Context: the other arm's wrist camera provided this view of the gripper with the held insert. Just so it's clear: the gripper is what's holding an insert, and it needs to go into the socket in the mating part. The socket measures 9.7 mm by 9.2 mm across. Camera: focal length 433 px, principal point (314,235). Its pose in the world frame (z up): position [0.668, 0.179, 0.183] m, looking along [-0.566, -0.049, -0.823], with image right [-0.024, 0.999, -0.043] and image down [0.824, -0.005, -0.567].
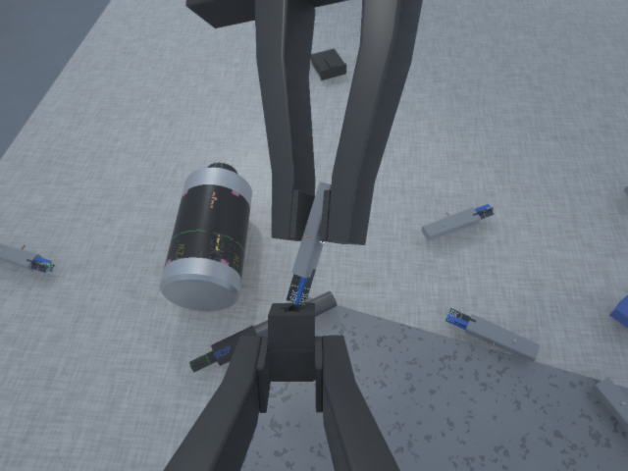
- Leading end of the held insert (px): (295,301)
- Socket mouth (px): (292,308)
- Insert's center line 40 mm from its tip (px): (325,198)
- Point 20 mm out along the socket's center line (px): (291,254)
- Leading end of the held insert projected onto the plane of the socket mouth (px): (295,305)
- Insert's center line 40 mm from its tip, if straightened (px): (293,193)
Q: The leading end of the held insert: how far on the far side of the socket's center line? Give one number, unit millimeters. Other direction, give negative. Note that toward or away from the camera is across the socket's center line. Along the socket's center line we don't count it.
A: 5
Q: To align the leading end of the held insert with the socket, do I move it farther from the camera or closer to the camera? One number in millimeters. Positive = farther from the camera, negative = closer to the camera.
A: -5
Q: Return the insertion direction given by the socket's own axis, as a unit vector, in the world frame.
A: [0.76, 0.00, -0.65]
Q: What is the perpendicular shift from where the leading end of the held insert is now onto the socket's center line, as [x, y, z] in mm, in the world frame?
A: [3.4, -0.5, 3.9]
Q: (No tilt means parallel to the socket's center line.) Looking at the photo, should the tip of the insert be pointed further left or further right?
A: It should be pointed further right.
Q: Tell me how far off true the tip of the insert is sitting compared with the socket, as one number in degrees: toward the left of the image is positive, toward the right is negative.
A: 17°
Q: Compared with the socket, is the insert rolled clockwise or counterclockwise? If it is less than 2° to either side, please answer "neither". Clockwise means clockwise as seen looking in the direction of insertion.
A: Clockwise
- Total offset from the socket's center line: 5 mm
